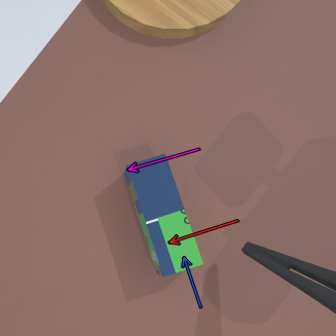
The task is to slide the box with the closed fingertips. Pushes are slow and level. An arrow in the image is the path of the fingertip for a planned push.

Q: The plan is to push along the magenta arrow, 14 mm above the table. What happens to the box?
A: It slides, and turns counterclockwise by about 30° (seen from above).
